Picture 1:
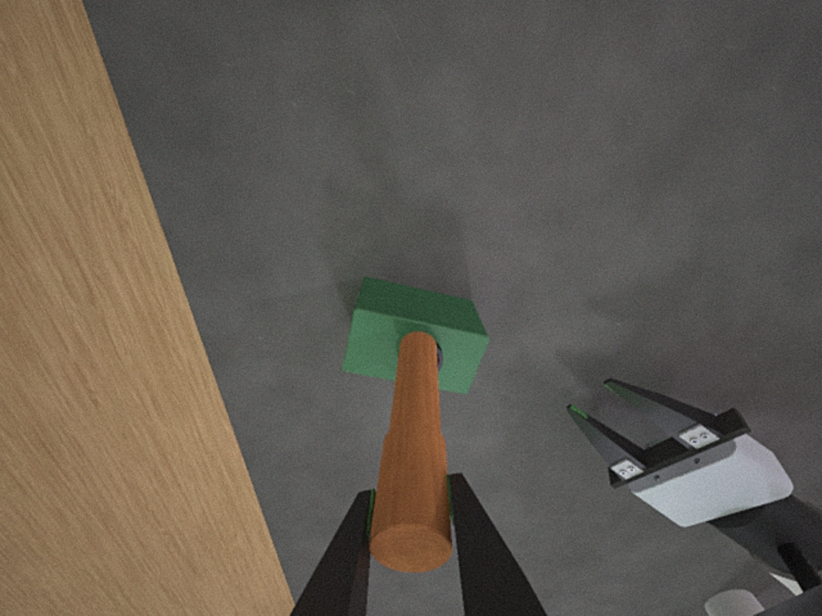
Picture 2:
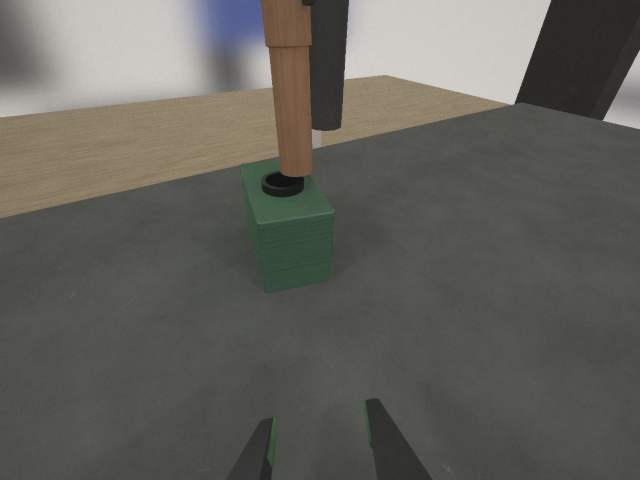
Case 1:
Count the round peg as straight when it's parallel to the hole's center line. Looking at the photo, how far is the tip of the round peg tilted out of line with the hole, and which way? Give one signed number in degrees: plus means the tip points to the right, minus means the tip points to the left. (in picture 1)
4°

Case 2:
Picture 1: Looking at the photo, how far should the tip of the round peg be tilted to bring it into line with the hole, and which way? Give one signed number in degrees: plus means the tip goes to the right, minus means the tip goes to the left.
-4°

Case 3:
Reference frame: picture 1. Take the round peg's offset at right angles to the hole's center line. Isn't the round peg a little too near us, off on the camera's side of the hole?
Yes
